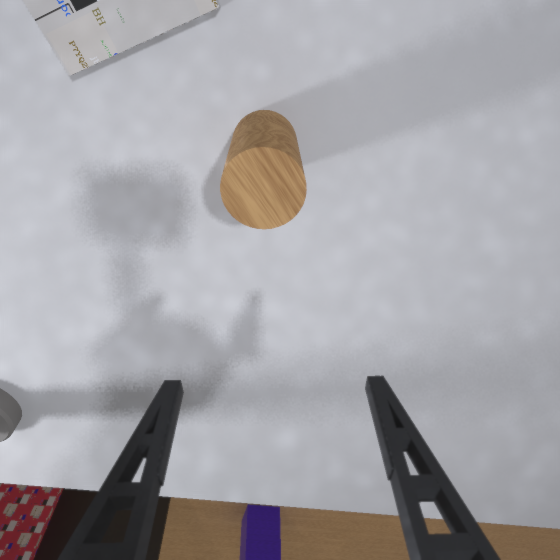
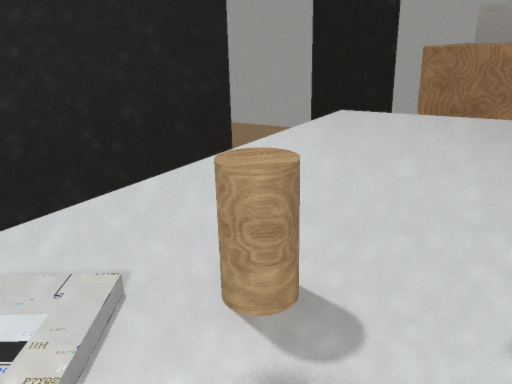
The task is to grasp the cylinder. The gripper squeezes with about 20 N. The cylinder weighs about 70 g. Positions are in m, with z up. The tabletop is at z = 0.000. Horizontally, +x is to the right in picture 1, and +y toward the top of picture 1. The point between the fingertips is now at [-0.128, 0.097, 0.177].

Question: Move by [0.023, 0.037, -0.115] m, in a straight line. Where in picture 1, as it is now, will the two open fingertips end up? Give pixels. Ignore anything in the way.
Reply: [256, 162] and [373, 161]

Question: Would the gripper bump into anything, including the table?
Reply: Yes.

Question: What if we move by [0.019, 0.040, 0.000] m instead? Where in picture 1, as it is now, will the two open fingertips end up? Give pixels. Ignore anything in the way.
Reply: [229, 289] and [451, 285]

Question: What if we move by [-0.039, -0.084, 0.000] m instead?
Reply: [125, 506] and [259, 502]

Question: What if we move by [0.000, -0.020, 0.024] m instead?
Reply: [178, 488] and [372, 483]

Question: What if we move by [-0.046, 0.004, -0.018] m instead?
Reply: [63, 342] and [233, 339]
